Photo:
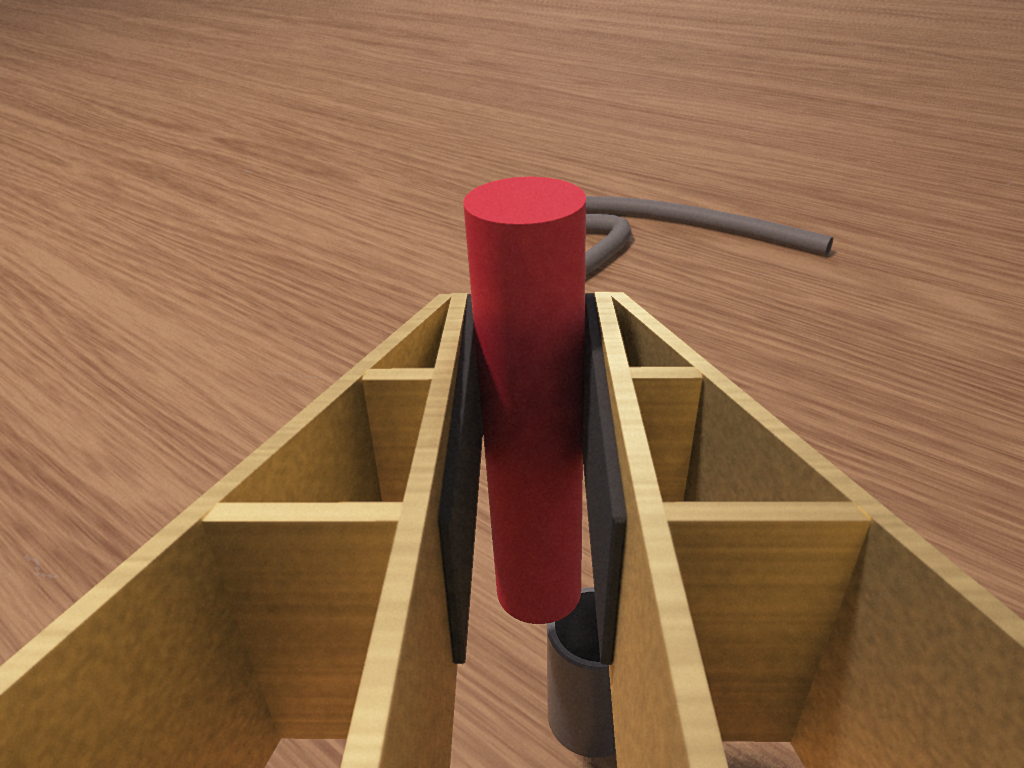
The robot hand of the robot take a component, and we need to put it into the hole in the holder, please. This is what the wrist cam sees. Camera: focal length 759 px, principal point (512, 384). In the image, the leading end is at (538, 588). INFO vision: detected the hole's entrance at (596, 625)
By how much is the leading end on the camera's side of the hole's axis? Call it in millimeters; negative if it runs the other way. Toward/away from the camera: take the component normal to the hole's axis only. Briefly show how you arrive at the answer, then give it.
Leading end at (538, 588), hole at (596, 625)
Gap along the axis ≈ 13.2 mm
Pushed straight in, it lands at (539, 648)
Its miss has a component of 26.5 px towards the camera
Scale that way ≈ 5.82 px/mm
Offset = 26.5 / 5.82 = 4.6 mm
Final answer: 4.6
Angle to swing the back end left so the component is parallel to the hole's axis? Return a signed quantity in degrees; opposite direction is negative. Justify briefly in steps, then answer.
Leading end at (538, 588)
50 mm back along its center line: (526, 246)
If it were straight, that would be at (533, 246)
The difference has a component of 7.2 px left
At about 10.4 px/mm, that's 7.2 / 10.4 = 0.7 mm
Its back end leans asin(0.7 / 50) = 1° that way, so its leading end points right
Final answer: -1
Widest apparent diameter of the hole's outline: 85 px
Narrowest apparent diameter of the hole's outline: 69 px
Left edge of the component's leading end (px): (497, 587)
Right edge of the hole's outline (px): (639, 626)
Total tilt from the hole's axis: 1 degree
